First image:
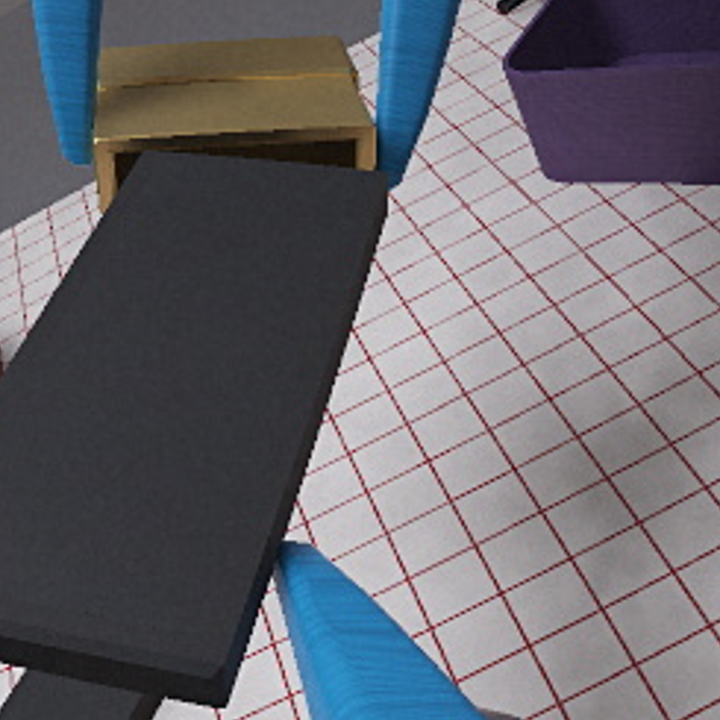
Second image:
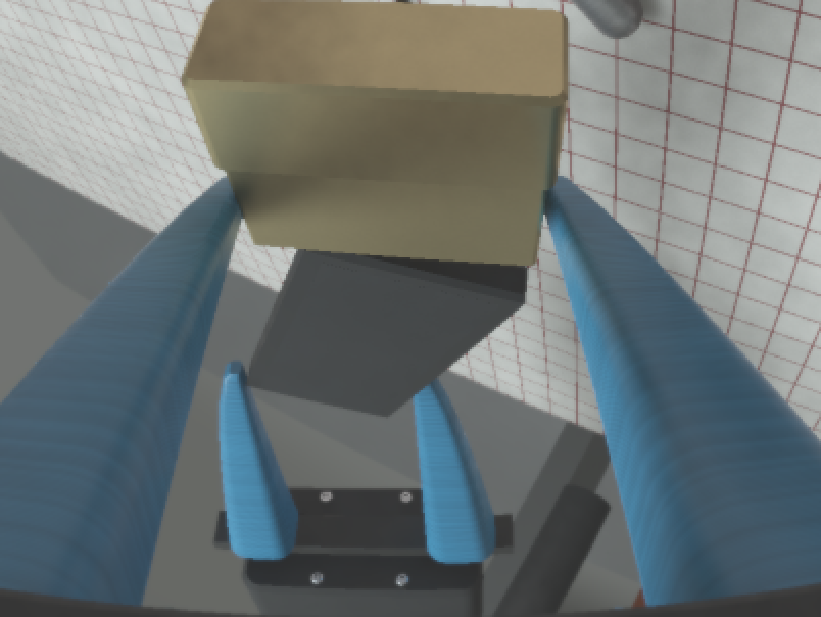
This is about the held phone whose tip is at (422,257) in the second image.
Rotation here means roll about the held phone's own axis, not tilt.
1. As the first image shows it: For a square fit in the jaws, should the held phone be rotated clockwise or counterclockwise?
Clockwise
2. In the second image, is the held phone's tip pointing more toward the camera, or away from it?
Toward
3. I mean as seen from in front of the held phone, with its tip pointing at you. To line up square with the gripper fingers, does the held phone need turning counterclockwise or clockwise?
Counterclockwise
